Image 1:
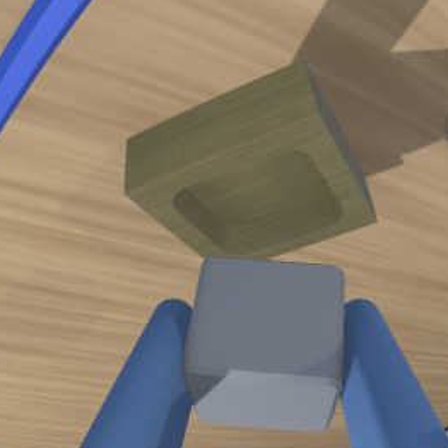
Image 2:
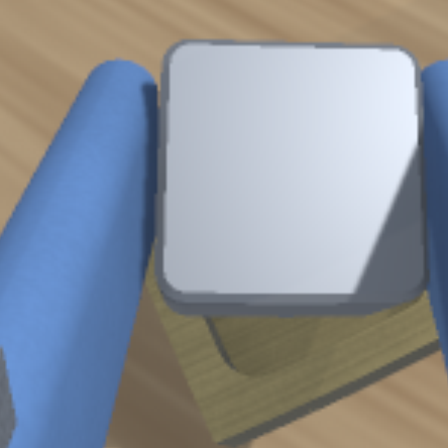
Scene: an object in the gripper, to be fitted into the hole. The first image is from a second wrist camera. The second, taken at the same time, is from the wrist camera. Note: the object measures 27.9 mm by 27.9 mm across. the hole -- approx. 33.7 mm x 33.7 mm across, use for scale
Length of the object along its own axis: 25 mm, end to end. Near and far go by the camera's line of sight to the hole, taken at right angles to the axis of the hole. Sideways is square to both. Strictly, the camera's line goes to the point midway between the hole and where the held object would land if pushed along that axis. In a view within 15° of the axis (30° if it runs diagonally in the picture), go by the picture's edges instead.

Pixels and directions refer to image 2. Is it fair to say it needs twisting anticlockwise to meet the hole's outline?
Yes
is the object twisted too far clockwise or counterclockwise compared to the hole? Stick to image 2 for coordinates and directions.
clockwise
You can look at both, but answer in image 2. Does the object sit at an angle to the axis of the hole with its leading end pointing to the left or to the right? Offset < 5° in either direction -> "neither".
Left
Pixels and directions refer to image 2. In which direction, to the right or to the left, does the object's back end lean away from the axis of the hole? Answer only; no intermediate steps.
Right
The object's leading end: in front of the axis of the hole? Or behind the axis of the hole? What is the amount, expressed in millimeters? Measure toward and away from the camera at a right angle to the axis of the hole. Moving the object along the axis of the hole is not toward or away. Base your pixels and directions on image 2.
2 mm in front
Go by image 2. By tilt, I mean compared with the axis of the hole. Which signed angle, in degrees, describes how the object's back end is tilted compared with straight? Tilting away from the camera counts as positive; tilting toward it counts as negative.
-11°
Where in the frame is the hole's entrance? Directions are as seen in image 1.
x=261, y=208
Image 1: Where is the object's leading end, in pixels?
x=272, y=296
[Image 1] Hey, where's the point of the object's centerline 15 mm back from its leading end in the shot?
x=266, y=360
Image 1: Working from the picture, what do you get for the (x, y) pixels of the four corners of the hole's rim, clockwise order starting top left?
x=161, y=197, x=301, y=141, x=349, y=218, x=232, y=259
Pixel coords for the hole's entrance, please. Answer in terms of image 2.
x=292, y=243
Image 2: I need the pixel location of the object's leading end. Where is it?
x=274, y=208
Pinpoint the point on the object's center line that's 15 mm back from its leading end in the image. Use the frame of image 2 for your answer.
x=285, y=185
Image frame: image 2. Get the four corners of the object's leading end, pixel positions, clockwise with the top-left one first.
x=174, y=108, x=371, y=112, x=378, y=309, x=169, y=308
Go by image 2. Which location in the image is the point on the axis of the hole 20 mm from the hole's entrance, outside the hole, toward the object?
x=275, y=205
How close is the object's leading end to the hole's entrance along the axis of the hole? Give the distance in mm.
24 mm
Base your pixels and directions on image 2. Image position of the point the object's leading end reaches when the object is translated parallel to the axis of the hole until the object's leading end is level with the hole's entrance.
x=294, y=253
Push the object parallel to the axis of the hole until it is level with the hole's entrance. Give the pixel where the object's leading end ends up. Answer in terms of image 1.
x=260, y=204
